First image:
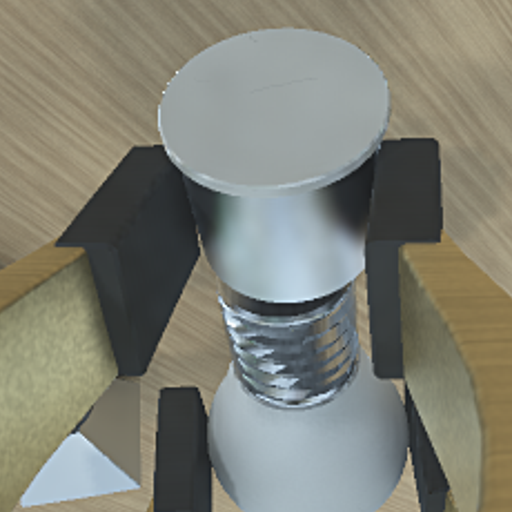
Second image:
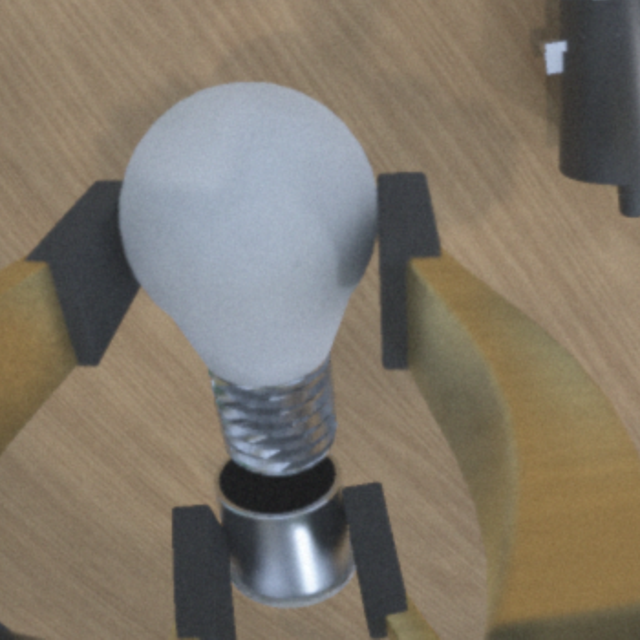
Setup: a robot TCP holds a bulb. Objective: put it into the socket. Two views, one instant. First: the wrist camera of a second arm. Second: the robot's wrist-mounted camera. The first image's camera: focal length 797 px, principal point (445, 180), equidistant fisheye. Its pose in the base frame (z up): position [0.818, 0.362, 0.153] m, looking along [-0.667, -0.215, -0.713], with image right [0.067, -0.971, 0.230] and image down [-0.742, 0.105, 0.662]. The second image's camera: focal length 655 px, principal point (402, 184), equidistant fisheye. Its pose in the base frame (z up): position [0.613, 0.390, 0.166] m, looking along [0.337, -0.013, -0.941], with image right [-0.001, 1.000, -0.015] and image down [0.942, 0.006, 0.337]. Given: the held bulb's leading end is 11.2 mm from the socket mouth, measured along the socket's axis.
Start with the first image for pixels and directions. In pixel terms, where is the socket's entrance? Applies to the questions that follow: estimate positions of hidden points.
(290, 228)
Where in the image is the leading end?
(283, 268)
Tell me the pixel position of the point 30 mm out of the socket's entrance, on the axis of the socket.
(304, 321)
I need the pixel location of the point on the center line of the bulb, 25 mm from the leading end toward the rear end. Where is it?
(295, 355)
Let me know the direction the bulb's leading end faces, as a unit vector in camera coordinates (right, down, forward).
[0.05, -0.78, -0.63]
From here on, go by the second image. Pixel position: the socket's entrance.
(277, 475)
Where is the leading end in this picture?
(281, 436)
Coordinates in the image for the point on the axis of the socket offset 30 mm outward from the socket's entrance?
(260, 364)
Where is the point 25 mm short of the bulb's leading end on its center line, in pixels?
(266, 348)
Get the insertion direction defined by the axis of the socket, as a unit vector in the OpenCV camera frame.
[0.03, 0.97, 0.23]
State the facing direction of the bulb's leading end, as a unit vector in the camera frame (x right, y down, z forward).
[0.01, 0.92, 0.39]
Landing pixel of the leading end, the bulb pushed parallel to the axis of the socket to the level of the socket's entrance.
(286, 475)
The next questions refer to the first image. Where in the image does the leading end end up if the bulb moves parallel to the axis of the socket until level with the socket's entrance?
(277, 229)
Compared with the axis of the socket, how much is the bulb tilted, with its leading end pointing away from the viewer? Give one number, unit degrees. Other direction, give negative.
+9
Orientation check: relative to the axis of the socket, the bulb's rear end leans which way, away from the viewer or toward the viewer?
toward
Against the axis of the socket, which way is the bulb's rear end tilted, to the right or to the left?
left
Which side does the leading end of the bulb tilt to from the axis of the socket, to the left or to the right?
right
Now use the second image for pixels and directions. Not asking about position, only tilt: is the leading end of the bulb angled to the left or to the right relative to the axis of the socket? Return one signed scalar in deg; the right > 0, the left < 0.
+1
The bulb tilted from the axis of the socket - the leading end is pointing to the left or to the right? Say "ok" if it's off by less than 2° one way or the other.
ok
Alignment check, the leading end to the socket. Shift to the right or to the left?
left
